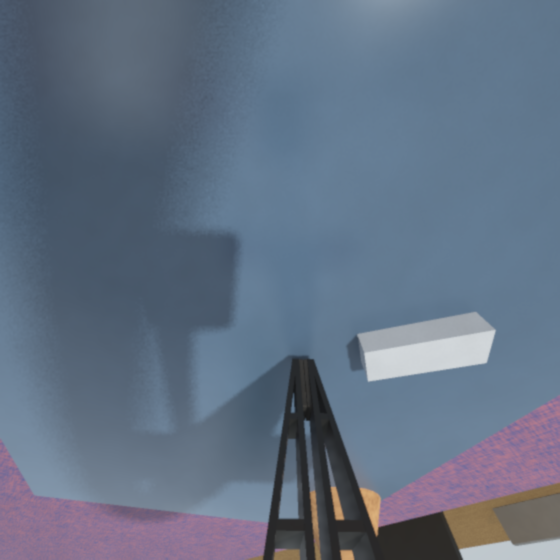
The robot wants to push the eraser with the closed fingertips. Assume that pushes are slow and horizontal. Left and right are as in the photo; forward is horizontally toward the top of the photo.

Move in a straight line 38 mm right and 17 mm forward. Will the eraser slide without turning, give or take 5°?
No.

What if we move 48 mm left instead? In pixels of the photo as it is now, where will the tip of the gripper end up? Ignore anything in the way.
(208, 365)
